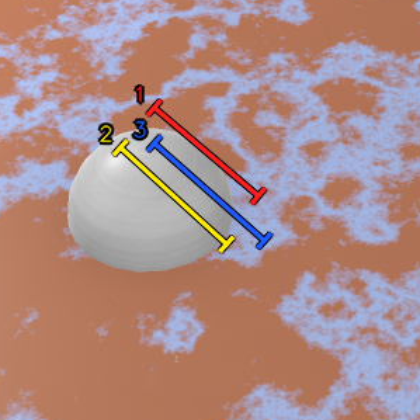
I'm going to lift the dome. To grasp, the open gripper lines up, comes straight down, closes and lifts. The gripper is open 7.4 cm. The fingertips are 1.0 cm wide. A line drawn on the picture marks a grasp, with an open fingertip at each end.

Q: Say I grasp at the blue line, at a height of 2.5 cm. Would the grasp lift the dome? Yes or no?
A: No
